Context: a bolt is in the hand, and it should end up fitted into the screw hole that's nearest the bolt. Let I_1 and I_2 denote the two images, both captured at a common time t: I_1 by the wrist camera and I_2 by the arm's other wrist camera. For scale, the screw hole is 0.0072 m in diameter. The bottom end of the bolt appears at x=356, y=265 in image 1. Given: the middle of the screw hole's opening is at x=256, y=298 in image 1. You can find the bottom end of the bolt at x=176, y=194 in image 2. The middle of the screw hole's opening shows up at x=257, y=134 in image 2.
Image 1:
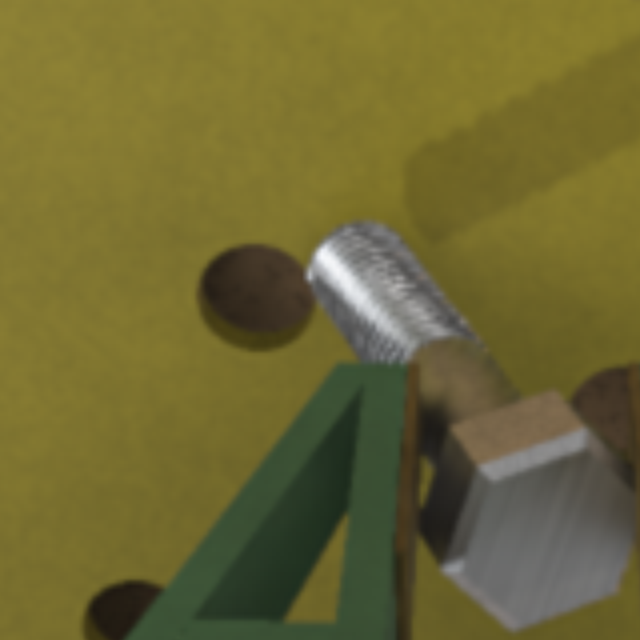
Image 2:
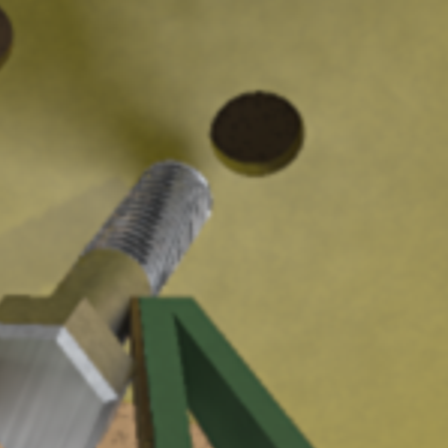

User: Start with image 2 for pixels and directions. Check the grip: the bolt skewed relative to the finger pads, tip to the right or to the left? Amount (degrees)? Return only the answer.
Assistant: right, 21°
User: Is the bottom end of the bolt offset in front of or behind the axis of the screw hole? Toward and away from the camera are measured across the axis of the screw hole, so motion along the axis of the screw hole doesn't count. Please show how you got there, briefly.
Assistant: Image 2: tip at x=176, y=194, screw hole at x=257, y=134
Image 1: tip at x=356, y=265, screw hole at x=256, y=298
Let g be the gap along the axis, d the offset away from image 2's camera, and s the offset to the right in image 2
s ≈ -6.9 mm
In image 2 it looks 2.9 mm out along the axis: 0.42 g + 0.91 d + 0.05 s = 2.9
In image 1 it looks -3.0 mm out along the axis: 0.47 g - 0.8 d + 0.38 s = -3.0
Solving: g = 2.9 mm, d = 2.2 mm
Answer: behind
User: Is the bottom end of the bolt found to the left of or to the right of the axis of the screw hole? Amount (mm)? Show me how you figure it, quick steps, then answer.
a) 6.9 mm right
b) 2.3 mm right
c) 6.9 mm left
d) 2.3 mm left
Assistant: Tip at x=176, y=194, screw hole at x=257, y=134
Gap along the axis ≈ 2.9 mm
Pushed straight in, it lands at x=173, y=178
Its miss has a component of 91.3 px to the left
Scale that way ≈ 13.24 px/mm
Offset = 91.3 / 13.24 = 6.9 mm
Answer: c
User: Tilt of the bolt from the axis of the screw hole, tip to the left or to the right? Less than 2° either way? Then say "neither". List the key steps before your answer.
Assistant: Tip at x=176, y=194
30 mm back along its center line: x=32, y=397
If it were straight, that would be at x=212, y=415
The difference has a component of 173.9 px to the left
At about 16.51 px/mm, that's 173.9 / 16.51 = 10.5 mm
Its tail end leans asin(10.5 / 30) = 20° that way, so its tip points to the right
Answer: right
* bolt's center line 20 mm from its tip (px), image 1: x=477, y=432
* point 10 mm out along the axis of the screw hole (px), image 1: x=238, y=382
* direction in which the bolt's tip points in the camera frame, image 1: [-0.29, -0.30, 0.91]
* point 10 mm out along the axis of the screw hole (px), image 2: x=273, y=191
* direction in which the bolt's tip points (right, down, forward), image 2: [0.43, -0.32, 0.85]
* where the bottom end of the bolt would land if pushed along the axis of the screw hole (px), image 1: x=359, y=242
